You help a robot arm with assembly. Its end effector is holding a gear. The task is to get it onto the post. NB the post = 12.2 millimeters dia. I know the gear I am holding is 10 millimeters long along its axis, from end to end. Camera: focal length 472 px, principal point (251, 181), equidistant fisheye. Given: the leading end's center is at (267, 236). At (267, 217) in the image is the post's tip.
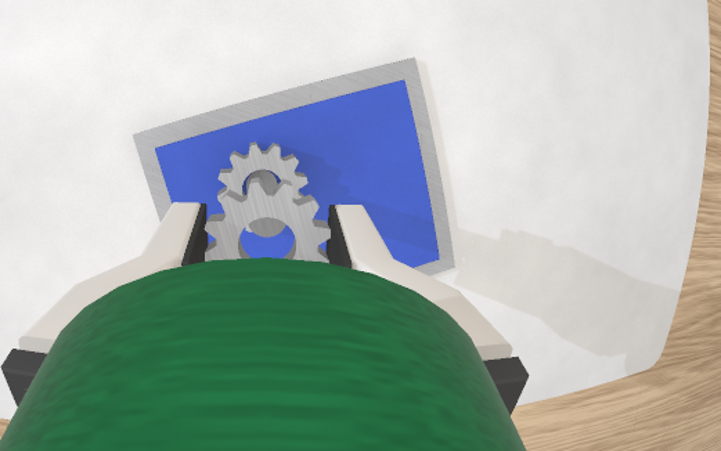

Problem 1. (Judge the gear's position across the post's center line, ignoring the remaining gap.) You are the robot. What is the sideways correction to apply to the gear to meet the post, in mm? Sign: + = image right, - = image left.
+0.8 mm
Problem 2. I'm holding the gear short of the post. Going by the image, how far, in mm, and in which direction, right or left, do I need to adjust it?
0.8 mm, right
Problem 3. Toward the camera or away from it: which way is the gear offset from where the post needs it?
Away
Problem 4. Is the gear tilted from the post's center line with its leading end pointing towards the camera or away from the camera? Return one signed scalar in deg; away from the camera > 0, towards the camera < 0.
3.8
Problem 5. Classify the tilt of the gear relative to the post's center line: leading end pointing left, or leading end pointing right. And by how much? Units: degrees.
right, 2.2 degrees
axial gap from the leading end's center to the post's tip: 6.2 mm
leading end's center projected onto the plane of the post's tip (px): (266, 230)
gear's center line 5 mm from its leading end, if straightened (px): (268, 242)
